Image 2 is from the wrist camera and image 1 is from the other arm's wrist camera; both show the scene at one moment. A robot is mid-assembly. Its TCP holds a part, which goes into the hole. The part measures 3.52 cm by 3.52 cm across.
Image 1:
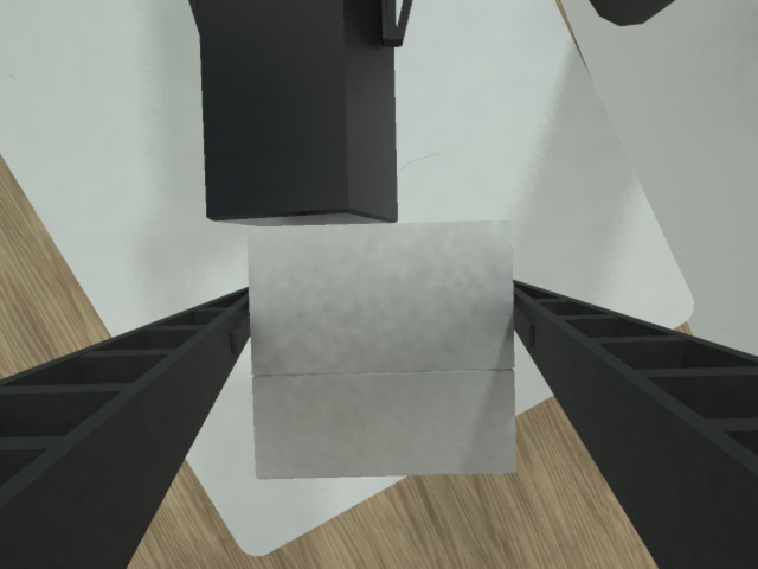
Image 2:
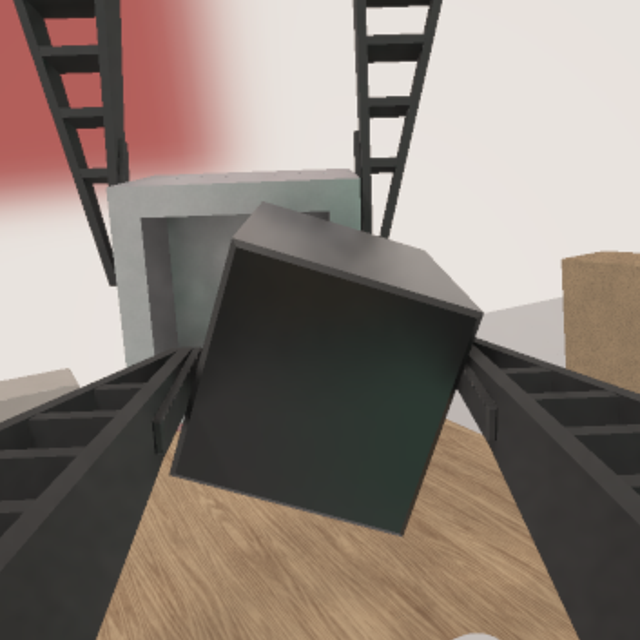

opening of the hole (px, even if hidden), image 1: [379, 232]
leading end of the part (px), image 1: [310, 222]
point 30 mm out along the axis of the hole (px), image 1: [376, 111]
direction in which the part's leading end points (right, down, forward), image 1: [0.02, 1.00, 0.04]
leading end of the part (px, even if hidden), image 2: [320, 304]
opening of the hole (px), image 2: [241, 306]
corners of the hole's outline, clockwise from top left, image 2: [140, 217], [329, 210], [336, 390], [158, 397]
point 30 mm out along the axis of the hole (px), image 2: [226, 342]
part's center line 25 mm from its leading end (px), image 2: [320, 332]
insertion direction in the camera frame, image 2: [-0.02, -0.27, 0.96]
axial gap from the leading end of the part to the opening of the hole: 3 mm
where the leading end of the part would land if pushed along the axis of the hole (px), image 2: [320, 301]
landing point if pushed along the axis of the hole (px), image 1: [310, 233]
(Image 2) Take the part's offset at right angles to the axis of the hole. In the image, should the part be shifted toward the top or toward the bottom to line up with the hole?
Toward the bottom
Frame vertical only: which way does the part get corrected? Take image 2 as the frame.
Toward the bottom
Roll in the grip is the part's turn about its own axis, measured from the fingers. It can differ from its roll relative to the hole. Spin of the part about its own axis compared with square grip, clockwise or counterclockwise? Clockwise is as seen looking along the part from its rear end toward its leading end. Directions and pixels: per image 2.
clockwise
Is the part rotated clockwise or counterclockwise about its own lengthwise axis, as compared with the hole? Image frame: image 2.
clockwise
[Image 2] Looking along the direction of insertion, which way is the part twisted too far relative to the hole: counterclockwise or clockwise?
clockwise
